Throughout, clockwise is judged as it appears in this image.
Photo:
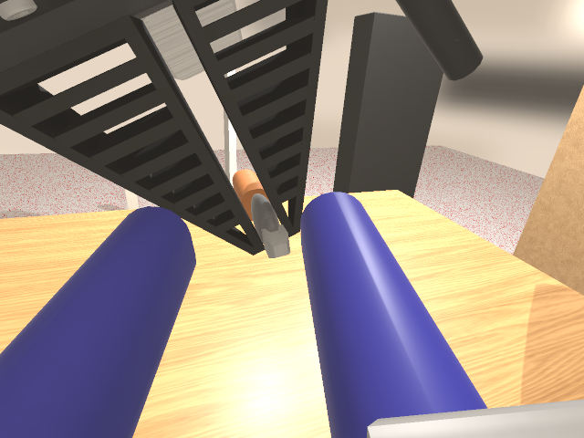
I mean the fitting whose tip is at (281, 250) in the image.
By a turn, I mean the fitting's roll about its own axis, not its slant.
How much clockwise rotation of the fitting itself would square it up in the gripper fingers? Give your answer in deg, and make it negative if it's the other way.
-16
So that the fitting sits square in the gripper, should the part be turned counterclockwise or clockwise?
counterclockwise
